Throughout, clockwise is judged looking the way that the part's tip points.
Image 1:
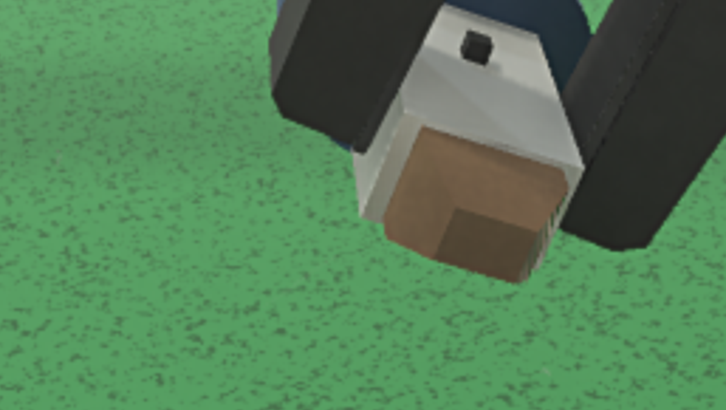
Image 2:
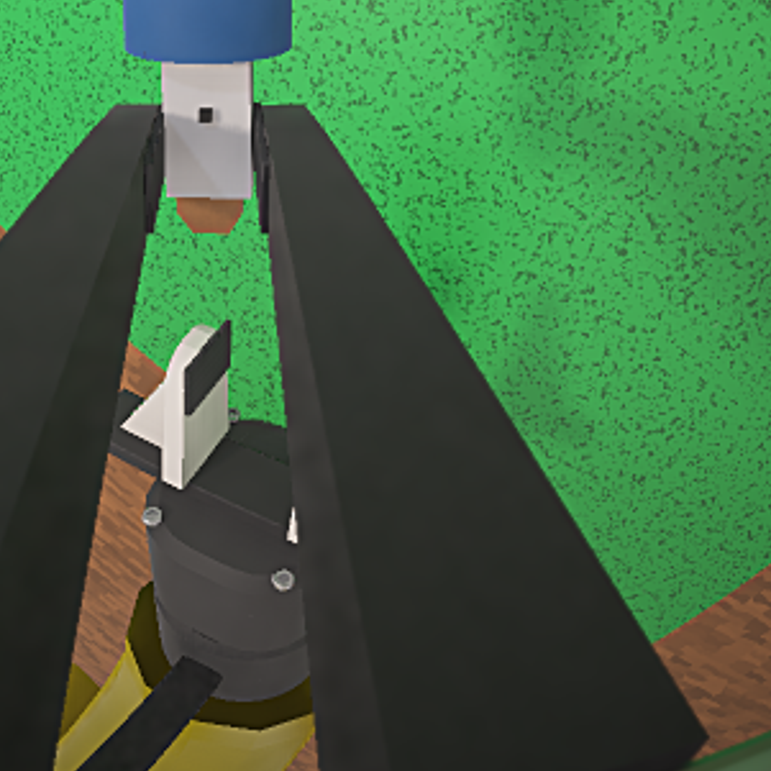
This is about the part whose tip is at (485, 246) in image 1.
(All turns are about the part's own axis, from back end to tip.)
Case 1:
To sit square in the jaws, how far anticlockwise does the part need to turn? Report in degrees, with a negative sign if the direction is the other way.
5
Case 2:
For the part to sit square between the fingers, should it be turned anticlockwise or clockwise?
Anticlockwise
